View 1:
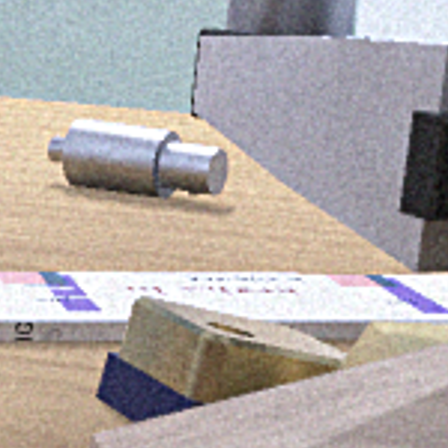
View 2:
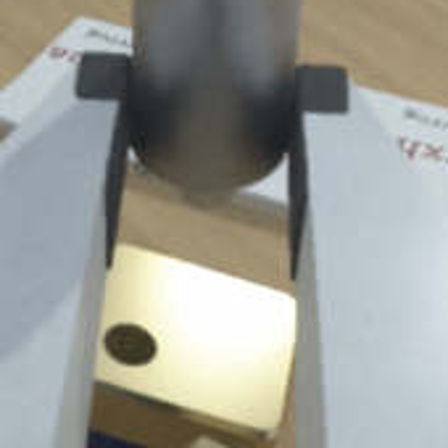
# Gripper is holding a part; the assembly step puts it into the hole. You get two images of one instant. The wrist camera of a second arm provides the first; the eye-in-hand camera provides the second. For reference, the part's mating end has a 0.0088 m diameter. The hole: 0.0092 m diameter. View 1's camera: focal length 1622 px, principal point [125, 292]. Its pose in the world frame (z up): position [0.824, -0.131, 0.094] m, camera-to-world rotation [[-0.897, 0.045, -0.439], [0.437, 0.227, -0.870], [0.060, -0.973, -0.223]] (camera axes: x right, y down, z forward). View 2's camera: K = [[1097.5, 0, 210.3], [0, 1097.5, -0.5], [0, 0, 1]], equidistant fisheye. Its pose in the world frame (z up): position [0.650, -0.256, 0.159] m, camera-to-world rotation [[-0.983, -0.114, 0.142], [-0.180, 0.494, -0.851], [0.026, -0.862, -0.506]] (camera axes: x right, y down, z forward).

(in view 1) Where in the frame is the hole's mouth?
[230, 329]
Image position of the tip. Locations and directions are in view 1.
[273, 159]
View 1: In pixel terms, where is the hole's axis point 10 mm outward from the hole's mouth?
[246, 275]
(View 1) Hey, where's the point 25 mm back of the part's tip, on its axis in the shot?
[290, 20]
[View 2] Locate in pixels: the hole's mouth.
[130, 344]
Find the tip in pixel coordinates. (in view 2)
[206, 190]
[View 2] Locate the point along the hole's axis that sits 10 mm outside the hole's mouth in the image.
[143, 305]
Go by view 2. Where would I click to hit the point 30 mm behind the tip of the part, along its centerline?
[216, 21]
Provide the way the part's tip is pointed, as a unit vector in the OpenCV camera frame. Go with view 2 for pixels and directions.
[-0.05, 0.84, 0.53]
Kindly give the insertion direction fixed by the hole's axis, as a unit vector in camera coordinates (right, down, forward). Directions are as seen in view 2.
[-0.26, 0.81, 0.52]
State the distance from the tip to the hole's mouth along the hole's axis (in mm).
30.8 mm
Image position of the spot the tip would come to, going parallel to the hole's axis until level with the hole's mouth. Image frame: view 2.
[158, 320]
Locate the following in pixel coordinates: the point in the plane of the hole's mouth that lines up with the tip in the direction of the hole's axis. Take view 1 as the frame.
[226, 323]
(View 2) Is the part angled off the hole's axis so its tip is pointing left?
No
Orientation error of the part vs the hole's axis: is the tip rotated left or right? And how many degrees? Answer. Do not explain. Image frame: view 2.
Right, 12°
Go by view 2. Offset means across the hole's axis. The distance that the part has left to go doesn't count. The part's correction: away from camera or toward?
Toward the camera.
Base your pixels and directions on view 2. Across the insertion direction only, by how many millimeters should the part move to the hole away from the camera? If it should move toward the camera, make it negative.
-7.1 mm
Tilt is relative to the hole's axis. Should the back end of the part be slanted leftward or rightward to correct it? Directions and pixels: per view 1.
It should be slanted rightward.
